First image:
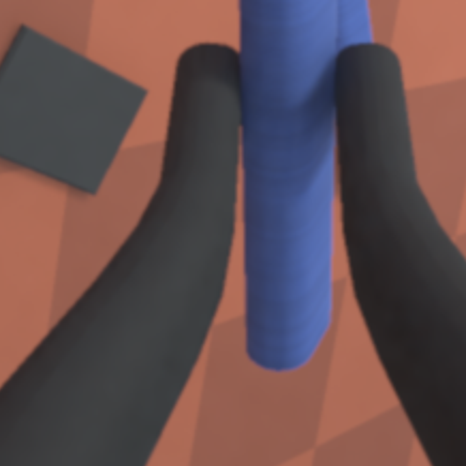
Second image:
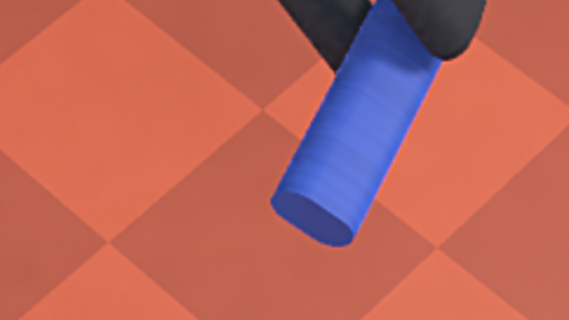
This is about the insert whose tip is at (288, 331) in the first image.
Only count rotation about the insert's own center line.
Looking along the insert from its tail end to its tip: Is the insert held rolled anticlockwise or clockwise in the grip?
clockwise
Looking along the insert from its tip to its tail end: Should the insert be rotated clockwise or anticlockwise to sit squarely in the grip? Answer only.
clockwise
